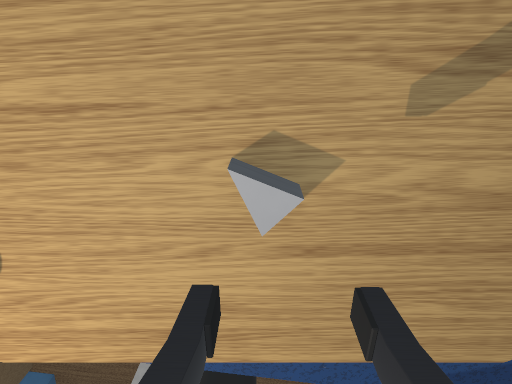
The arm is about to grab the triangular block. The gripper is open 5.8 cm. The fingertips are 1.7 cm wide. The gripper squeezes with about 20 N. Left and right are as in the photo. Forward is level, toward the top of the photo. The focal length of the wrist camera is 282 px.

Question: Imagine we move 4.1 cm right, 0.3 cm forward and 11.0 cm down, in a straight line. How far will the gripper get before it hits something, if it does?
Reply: About 8.2 cm

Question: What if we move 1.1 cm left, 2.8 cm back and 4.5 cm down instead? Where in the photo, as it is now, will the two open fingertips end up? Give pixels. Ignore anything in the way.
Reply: (214, 281) and (307, 283)

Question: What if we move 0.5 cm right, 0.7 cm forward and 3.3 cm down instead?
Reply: (237, 246) and (345, 247)

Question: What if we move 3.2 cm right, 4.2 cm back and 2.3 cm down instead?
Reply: (284, 328) and (387, 330)

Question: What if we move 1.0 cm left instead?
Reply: (198, 299) and (330, 301)

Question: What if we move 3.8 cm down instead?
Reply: (229, 251) and (332, 252)
